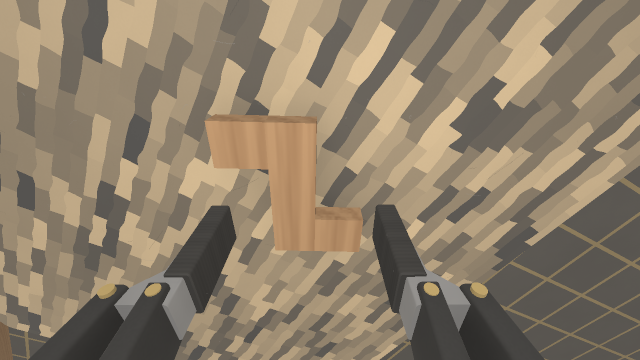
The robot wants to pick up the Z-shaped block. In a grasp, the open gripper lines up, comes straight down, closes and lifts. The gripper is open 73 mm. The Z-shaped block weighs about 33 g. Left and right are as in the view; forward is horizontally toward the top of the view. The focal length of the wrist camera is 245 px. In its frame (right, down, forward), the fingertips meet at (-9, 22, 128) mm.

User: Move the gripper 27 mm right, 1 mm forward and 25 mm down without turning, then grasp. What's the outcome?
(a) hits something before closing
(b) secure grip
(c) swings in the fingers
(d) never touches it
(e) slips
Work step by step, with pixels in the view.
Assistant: Open fingertips: (290, 195) and (411, 195)
Their height above the table: 10 mm
Way in: a finger hits the Z-shaped block at (286, 183).
Answer: a
